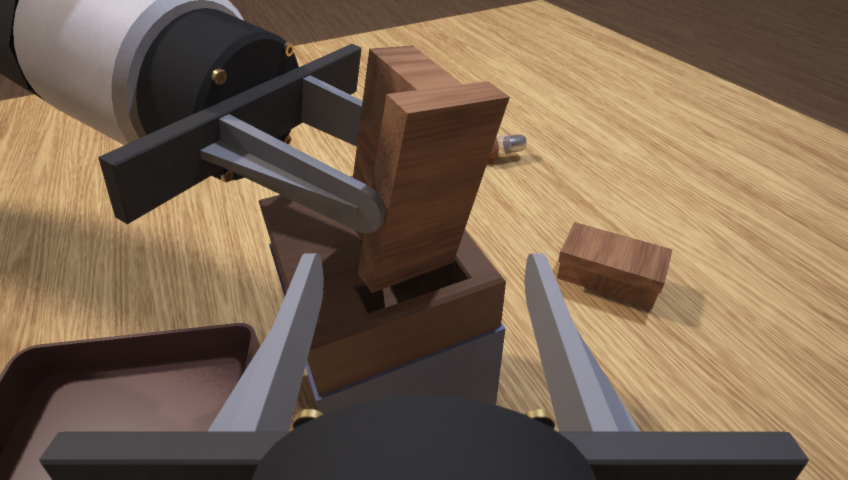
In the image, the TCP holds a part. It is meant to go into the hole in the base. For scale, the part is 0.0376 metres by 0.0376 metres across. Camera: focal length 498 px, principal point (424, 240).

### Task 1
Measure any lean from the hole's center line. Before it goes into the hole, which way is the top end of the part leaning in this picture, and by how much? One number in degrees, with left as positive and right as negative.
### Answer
-13°

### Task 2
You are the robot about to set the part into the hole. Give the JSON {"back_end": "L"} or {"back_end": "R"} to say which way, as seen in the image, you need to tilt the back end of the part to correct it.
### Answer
{"back_end": "L"}

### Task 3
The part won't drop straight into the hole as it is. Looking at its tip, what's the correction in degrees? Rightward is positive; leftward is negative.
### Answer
+13°

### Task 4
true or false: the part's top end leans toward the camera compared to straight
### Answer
true

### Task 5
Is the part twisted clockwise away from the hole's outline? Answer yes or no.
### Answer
No

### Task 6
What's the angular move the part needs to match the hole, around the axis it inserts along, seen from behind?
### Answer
12 degrees clockwise

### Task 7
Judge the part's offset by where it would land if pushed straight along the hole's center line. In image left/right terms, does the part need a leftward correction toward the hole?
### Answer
No

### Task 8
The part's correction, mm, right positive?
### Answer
3.9 mm
